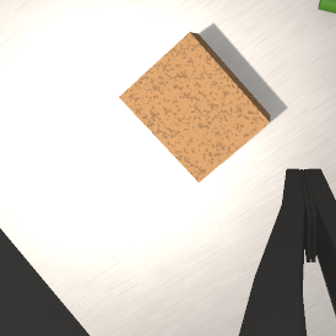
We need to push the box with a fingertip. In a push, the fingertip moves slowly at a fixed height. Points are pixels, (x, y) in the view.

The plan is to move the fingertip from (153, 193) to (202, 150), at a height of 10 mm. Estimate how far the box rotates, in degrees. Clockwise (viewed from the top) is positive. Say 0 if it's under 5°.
-16
